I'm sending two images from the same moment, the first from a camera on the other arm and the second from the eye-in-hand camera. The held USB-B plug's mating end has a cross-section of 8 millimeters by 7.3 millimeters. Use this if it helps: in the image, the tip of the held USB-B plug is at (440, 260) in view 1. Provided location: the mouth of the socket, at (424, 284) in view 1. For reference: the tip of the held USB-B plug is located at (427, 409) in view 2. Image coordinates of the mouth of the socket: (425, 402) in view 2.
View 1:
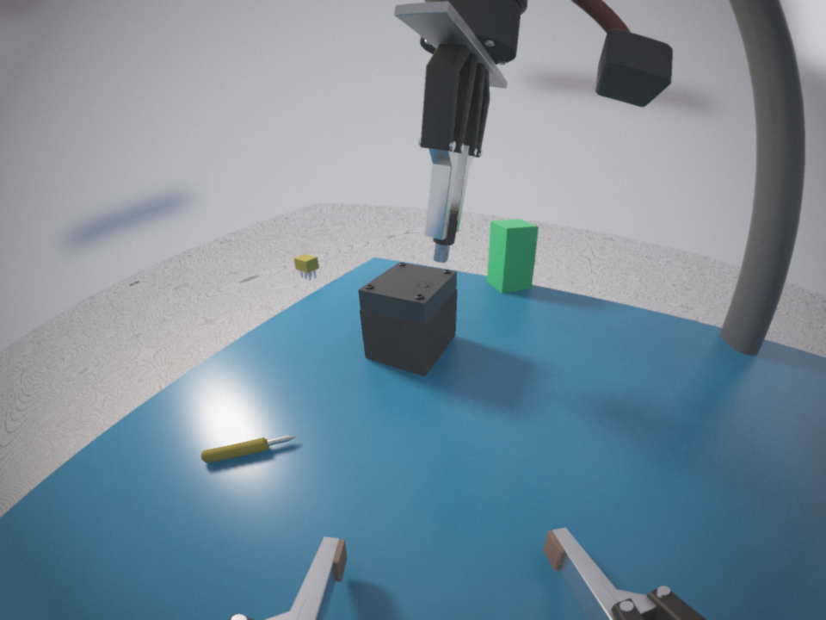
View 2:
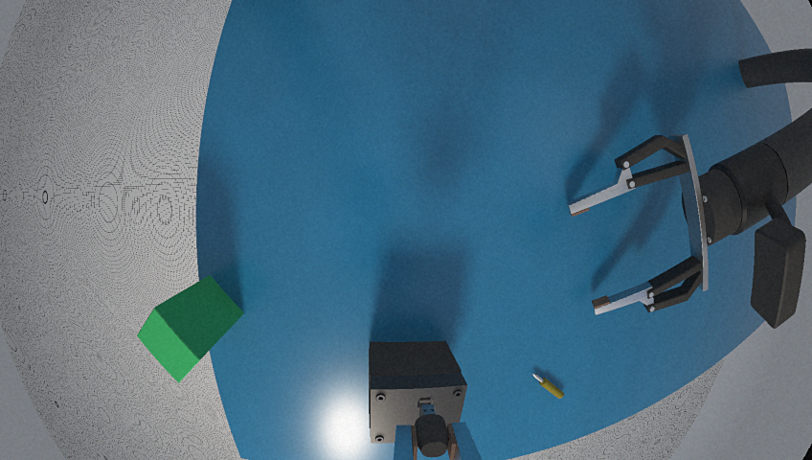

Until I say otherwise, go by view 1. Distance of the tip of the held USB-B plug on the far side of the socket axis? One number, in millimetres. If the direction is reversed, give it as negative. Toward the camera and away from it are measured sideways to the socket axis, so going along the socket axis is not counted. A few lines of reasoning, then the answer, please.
View 1: leading end at (440, 260), socket at (424, 284)
View 2: leading end at (427, 409), socket at (425, 402)
Let g be the gap along the axis, d the offset away from view 1's camera, and s the offset to the right in view 1
s ≈ 10.4 mm
In view 1 it looks 15.0 mm out along the axis: 0.91 g + 0.41 d - 0.01 s = 15.0
In view 2 it looks 0.1 mm across the axis (right is positive): -0.99 d - 0.13 s = 0.1
Solving: g = 17.3 mm, d = -1.5 mm
So: -1.5

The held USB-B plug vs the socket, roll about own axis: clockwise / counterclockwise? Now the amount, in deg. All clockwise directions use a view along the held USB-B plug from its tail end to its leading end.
2 deg counterclockwise

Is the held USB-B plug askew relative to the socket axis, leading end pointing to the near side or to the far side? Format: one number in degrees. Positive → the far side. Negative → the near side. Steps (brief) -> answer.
If it were straight, the held USB-B plug would be seen about 70° from end-on
It's seen about 73° from end-on
Its tail end leans 73 - 70 = 3° to the far side, so its leading end points to the near side
So: -3

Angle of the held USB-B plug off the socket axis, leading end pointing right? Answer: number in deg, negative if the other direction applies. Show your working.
Leading end at (440, 260)
10 mm back along its center line: (443, 245)
If it were straight, that would be at (440, 245)
The difference has a component of 2.3 px right
At about 1.62 px/mm, that's 2.3 / 1.62 = 1.4 mm
Its tail end leans asin(1.4 / 10) = 8° that way, so its leading end points left
So: -8
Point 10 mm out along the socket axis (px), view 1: (424, 270)
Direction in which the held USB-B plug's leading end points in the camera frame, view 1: [-0.12, 0.89, 0.44]
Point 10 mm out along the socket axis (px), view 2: (428, 413)
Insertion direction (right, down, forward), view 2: [-0.10, -0.11, 0.99]
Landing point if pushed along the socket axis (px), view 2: (421, 389)
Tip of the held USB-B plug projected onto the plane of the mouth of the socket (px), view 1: (440, 285)

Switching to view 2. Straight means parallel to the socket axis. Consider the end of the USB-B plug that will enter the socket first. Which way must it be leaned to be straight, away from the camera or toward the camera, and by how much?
Toward the camera, 8°

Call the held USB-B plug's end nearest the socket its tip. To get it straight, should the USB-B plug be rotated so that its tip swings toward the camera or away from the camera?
Toward the camera
